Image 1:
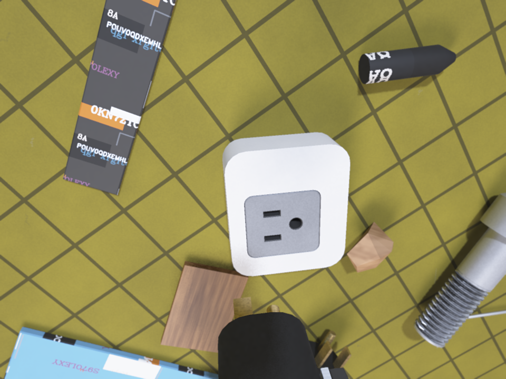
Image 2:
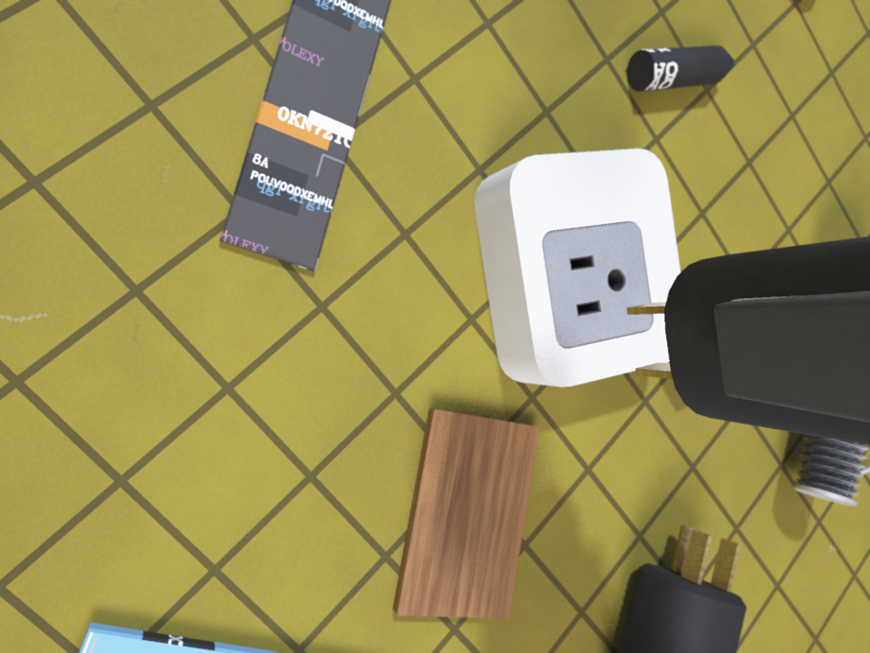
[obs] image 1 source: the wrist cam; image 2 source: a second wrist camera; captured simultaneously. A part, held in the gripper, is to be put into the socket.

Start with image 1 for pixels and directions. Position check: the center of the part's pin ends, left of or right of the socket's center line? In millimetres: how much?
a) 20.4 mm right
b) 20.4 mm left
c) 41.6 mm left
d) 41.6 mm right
b
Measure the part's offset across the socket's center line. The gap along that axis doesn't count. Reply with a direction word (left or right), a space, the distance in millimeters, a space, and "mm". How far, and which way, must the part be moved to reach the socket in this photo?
right 20.4 mm
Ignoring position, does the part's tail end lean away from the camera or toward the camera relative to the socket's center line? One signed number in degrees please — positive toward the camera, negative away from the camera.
-0.6
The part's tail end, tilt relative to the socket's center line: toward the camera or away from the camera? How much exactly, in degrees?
Away, 0.6°
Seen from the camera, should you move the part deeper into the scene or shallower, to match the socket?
Shallower
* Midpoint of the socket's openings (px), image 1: (283, 225)
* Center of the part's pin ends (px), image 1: (256, 310)
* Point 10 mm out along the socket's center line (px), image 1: (288, 236)
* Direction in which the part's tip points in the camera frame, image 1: [-0.10, -0.41, 0.91]
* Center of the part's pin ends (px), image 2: (660, 334)
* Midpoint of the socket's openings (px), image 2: (600, 283)
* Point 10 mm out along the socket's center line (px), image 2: (624, 279)
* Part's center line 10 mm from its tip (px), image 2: (697, 334)
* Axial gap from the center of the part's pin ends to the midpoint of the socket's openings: 39.8 mm
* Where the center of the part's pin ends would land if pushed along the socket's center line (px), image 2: (552, 335)
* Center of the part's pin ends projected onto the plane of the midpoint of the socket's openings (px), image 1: (245, 251)
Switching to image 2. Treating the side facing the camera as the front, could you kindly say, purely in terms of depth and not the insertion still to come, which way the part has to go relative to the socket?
Toward the back
